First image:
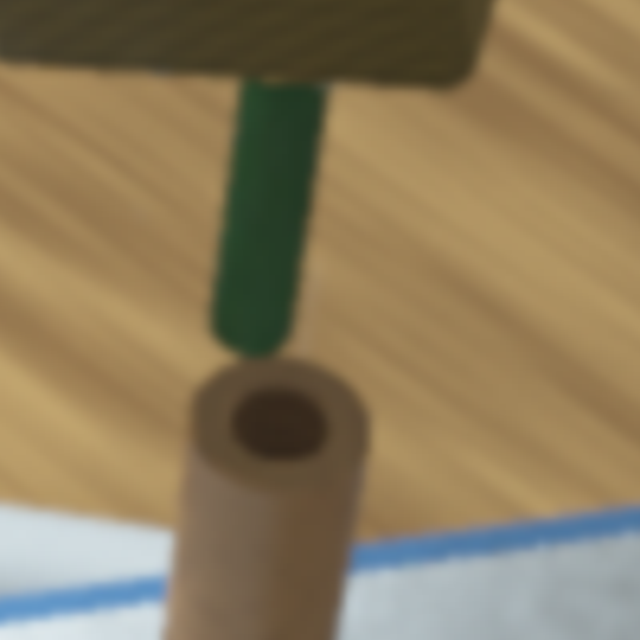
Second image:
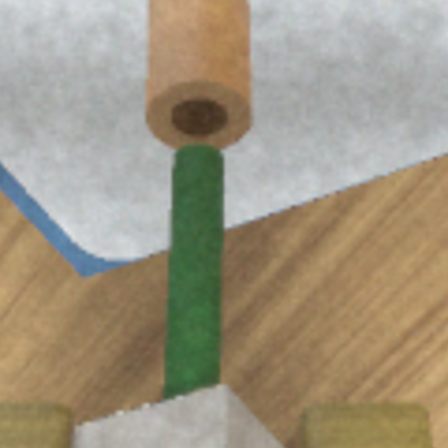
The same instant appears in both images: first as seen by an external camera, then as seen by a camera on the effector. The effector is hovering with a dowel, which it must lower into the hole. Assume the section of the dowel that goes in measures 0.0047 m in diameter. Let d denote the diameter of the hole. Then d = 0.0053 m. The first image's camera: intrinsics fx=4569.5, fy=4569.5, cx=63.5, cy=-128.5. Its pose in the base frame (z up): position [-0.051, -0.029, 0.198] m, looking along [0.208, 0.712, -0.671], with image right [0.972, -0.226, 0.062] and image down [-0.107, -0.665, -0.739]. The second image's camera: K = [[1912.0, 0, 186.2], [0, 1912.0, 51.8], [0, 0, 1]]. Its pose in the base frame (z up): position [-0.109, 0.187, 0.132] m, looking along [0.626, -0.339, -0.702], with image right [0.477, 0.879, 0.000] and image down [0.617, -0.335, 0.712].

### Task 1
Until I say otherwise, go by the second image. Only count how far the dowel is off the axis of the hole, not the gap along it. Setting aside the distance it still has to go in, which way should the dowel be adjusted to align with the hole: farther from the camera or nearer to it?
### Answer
Farther

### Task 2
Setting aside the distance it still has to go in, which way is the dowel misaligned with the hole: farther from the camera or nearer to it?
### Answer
Nearer

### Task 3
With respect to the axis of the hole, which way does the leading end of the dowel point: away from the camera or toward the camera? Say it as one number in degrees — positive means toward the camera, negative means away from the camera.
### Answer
1

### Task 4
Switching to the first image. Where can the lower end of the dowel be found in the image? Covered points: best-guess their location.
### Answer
[250, 324]

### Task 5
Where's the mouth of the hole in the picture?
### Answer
[280, 419]

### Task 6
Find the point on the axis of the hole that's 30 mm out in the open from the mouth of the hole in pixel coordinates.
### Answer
[336, 22]

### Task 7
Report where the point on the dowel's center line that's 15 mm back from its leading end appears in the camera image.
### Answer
[278, 133]

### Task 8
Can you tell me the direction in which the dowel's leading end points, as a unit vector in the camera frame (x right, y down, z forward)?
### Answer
[-0.07, 0.72, 0.69]

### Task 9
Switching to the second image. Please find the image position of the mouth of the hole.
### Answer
[199, 120]

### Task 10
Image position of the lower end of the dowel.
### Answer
[198, 160]

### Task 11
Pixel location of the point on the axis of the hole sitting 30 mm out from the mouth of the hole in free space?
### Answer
[201, 387]

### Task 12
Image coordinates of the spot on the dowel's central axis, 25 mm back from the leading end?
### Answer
[191, 392]

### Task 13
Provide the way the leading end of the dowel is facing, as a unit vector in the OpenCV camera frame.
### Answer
[0.03, -0.72, 0.69]

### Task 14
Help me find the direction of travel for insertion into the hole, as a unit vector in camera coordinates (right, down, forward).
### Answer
[0.00, -0.71, 0.70]

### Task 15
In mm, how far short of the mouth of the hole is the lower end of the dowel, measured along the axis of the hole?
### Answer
6.9 mm

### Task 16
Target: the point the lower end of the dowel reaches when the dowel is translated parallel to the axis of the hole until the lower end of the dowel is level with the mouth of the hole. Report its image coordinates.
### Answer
[198, 104]

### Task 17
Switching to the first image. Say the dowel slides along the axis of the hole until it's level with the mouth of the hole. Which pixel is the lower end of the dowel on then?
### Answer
[239, 410]

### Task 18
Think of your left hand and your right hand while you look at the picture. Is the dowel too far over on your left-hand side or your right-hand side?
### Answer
It's too far over on the left-hand side.

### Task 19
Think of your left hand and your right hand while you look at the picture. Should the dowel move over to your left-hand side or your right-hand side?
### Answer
It should move over to the right-hand side.
